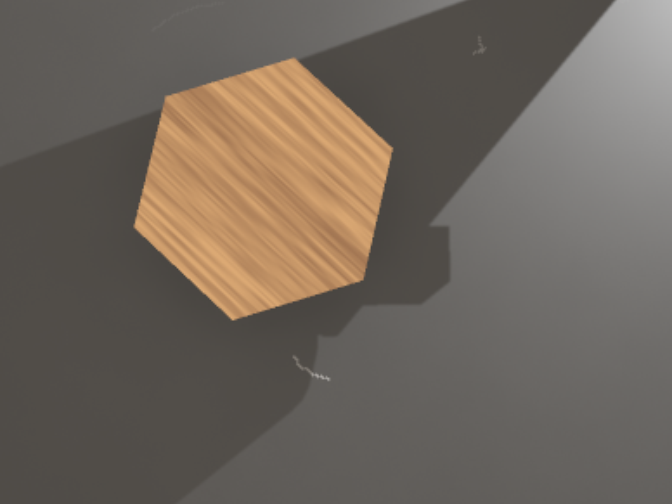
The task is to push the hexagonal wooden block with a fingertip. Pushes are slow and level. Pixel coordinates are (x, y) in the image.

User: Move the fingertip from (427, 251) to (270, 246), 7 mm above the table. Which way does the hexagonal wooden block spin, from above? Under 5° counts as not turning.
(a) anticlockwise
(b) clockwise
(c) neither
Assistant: b
